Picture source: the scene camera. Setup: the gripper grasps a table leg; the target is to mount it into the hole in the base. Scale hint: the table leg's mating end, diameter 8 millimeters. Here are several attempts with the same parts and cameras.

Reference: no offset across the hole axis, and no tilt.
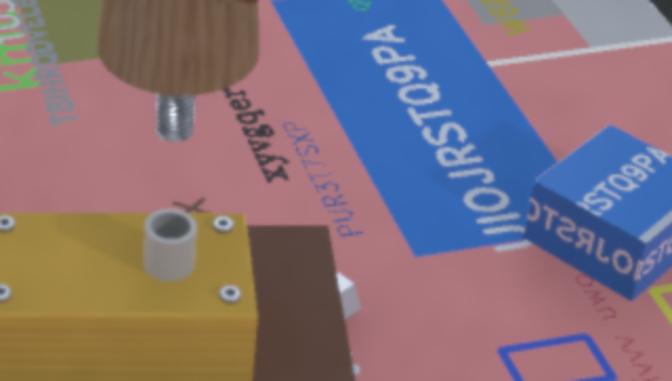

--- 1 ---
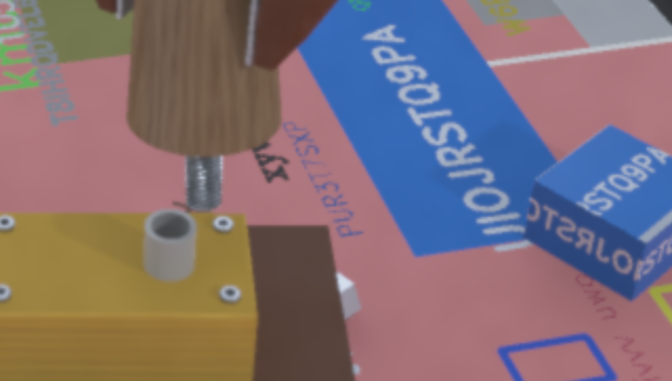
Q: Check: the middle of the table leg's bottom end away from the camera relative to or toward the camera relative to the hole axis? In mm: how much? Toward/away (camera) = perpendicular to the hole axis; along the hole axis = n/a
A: Away, 2.2 mm
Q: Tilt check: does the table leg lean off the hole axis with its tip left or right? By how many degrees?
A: Right, 3°
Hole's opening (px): [170, 225]
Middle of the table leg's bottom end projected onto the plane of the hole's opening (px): [202, 221]

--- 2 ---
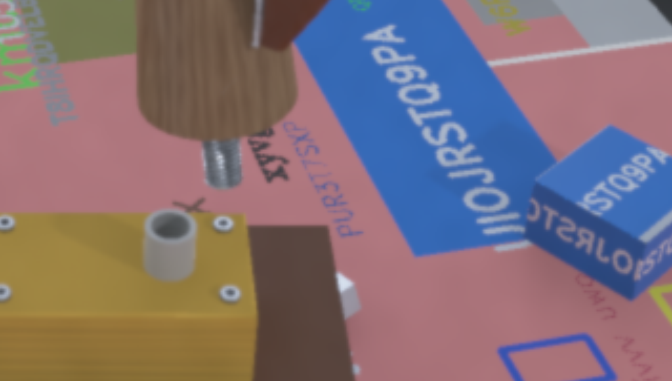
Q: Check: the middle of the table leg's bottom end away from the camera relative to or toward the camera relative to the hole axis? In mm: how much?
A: Toward, 3.1 mm
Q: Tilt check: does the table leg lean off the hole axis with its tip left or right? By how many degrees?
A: Right, 7°
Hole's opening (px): [170, 225]
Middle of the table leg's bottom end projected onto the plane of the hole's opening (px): [220, 238]

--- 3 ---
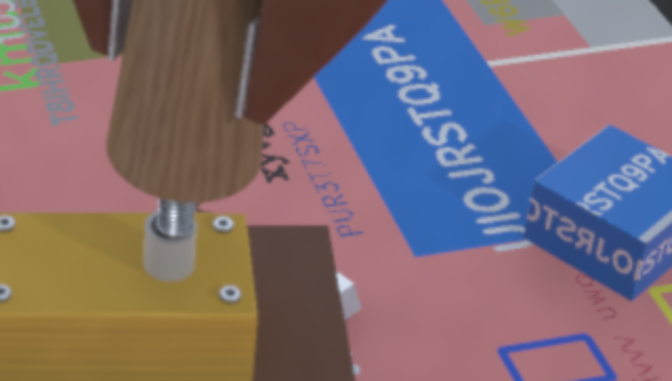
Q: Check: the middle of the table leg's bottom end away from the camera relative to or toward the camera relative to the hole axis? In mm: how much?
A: Toward, 1.0 mm
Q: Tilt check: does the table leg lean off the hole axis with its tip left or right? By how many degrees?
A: Left, 3°
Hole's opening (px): [170, 225]
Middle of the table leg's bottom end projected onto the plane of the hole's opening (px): [174, 229]

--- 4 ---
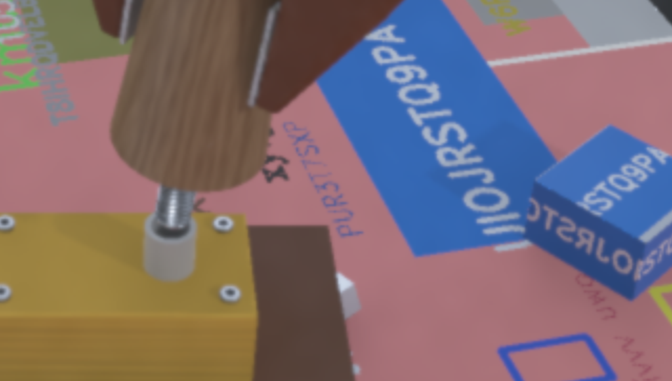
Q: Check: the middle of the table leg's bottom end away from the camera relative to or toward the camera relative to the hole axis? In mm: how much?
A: Toward, 4.2 mm
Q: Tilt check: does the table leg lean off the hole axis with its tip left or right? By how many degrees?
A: Left, 7°
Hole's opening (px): [170, 225]
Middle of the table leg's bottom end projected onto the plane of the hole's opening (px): [171, 238]

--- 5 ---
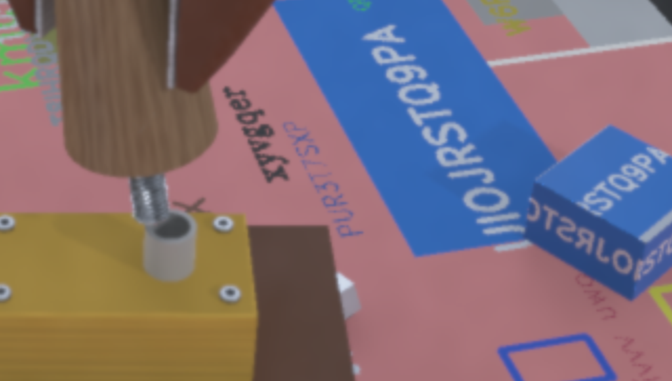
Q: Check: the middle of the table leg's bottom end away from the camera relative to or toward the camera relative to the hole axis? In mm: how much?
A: Away, 0.5 mm
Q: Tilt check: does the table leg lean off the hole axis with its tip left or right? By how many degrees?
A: Right, 8°
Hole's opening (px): [170, 225]
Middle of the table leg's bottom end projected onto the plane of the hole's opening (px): [151, 223]

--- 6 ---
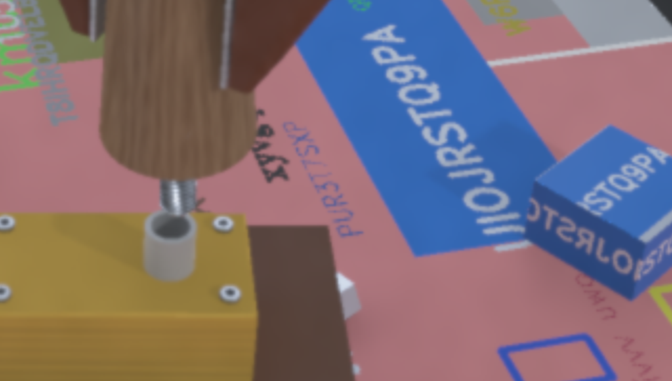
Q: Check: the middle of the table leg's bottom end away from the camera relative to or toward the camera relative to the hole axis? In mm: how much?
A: Toward, 0.9 mm
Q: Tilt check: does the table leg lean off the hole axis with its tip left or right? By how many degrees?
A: Right, 2°
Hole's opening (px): [170, 225]
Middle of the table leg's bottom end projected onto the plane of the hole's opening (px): [177, 228]

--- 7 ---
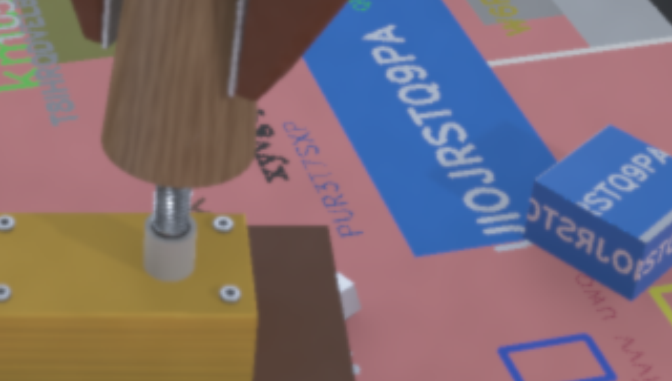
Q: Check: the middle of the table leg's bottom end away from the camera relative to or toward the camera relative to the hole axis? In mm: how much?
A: Toward, 0.2 mm
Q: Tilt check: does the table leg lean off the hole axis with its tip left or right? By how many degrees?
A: Left, 3°
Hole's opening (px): [170, 225]
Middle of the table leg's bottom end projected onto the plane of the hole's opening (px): [170, 226]
